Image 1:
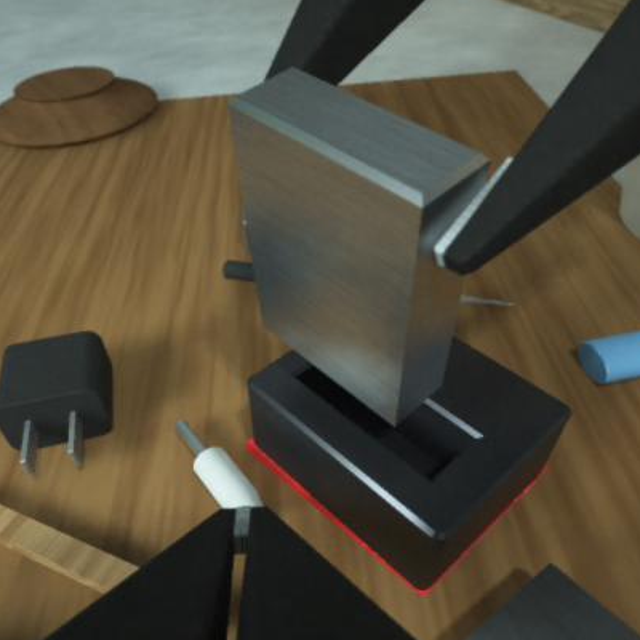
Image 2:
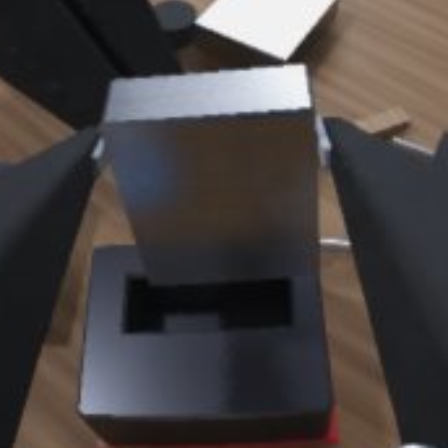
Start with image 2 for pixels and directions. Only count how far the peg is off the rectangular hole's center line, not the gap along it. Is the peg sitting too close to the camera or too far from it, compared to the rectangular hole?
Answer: Too far
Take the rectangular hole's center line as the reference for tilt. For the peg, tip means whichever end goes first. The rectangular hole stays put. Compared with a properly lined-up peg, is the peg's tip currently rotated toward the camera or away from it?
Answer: The tip is rotated 6° toward the camera.
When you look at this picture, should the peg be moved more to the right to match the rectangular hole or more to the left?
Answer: left
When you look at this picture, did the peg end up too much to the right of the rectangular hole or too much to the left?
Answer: right
